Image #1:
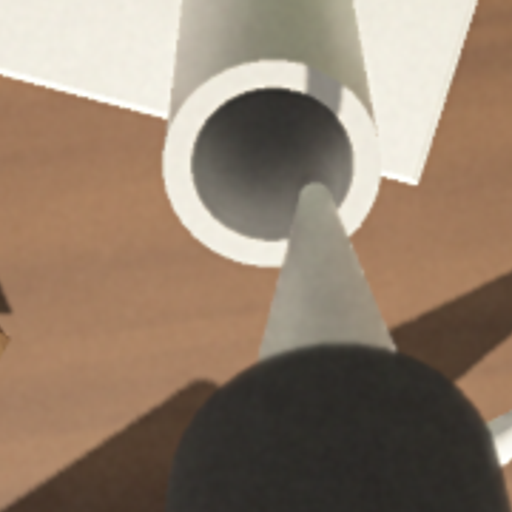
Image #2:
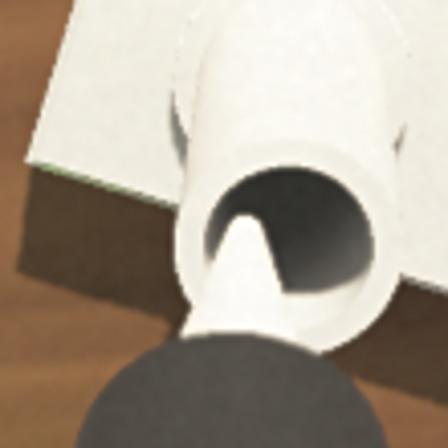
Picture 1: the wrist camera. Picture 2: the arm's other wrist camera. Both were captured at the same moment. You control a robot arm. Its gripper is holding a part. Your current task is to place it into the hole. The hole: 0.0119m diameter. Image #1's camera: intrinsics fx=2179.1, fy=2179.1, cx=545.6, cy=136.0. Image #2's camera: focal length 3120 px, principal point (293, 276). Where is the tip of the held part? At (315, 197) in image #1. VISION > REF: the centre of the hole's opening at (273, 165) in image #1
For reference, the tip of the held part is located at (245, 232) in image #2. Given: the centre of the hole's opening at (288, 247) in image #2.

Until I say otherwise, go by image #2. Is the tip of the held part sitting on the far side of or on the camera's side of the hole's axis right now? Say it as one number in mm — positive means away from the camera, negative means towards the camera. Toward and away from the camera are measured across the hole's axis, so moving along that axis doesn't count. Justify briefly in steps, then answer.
Image #2: tip at (245, 232), hole at (288, 247)
Image #1: tip at (315, 197), hole at (273, 165)
Let g be the gap along the axis, d the offset away from image #2's camera, and s the offset to the right in image #2
s ≈ -3.0 mm
In image #2 it looks -0.9 mm out along the axis: 0.29 g + 0.96 d + 0.02 s = -0.9
In image #1 it looks 2.5 mm out along the axis: 0.32 g - 0.95 d - 0.04 s = 2.5
Solving: g = 2.6 mm, d = -1.6 mm
=> -1.6
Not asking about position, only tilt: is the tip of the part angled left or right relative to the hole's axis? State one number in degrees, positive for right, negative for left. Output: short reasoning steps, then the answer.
Tip at (245, 232)
30 mm back along its center line: (237, 379)
If it were straight, that would be at (234, 379)
The difference has a component of 2.4 px right
At about 16.98 px/mm, that's 2.4 / 16.98 = 0.1 mm
Its rear end leans asin(0.1 / 30) = 0° that way
=> 0
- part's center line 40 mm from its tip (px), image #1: (332, 440)
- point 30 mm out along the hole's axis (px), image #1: (278, 324)
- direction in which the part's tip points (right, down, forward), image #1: [-0.12, -0.31, 0.94]
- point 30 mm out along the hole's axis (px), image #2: (285, 394)
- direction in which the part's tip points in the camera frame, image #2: [0.00, -0.30, 0.95]
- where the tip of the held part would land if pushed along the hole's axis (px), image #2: (245, 222)
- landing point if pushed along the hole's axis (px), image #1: (314, 186)
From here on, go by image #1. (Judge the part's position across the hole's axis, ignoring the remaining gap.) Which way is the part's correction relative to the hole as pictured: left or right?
Left
